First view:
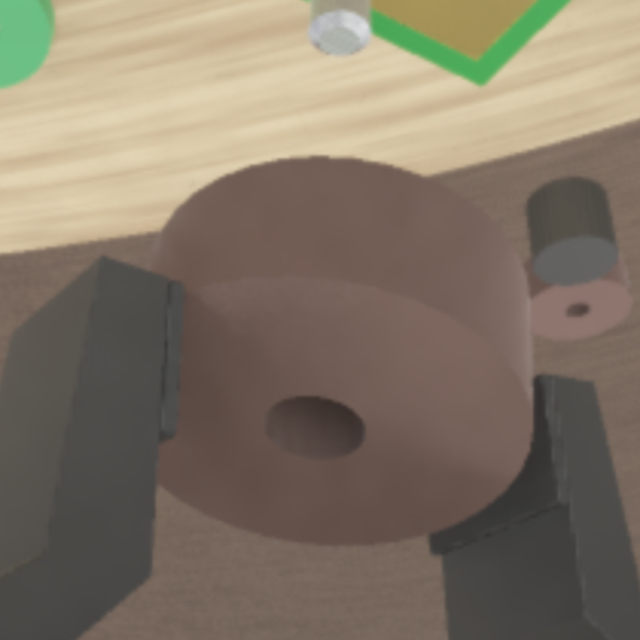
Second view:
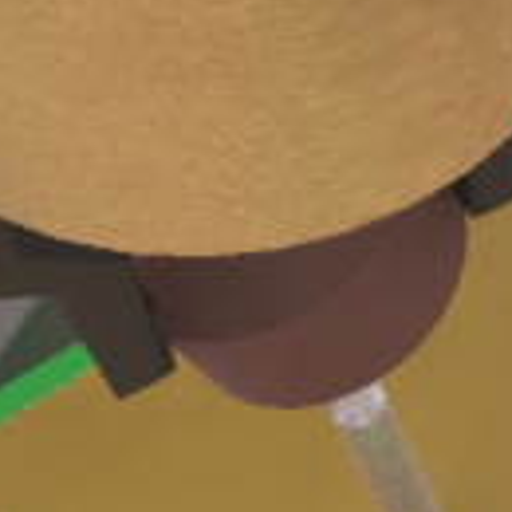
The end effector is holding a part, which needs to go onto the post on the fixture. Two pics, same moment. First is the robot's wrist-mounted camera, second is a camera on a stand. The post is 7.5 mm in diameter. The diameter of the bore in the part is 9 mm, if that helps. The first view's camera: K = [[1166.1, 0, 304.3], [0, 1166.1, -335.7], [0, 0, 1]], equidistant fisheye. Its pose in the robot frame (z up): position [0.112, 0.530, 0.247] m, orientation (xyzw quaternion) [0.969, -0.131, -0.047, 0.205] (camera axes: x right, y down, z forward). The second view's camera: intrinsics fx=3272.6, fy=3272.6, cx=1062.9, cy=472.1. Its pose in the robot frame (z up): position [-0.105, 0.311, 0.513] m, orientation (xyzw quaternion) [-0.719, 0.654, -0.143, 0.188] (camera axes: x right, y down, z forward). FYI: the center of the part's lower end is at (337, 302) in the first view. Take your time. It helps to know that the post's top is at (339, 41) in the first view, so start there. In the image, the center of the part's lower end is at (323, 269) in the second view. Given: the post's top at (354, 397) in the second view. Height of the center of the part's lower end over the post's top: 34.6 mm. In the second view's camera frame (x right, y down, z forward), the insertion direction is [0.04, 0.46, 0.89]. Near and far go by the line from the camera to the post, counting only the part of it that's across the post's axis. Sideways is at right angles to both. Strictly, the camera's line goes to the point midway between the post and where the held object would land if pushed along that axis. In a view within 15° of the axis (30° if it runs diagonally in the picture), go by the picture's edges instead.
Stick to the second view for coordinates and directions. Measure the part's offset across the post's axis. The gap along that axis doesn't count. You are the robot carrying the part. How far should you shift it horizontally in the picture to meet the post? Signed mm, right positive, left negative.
-3.4 mm
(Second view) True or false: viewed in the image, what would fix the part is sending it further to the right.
False
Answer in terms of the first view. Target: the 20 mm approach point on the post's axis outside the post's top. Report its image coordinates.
(336, 167)
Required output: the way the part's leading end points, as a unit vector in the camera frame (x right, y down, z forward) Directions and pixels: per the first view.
[0.13, -0.20, 0.97]
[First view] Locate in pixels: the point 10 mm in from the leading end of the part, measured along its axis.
(324, 372)
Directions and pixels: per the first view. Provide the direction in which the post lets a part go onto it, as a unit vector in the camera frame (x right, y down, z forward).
[0.04, -0.41, 0.91]
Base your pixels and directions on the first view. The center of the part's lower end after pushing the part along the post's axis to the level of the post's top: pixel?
(342, 69)
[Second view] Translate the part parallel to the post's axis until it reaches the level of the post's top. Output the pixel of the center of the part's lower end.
(387, 405)
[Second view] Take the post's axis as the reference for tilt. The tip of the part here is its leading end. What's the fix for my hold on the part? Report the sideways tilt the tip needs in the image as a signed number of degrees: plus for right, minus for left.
-12°
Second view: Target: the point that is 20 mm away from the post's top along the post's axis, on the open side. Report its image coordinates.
(317, 320)
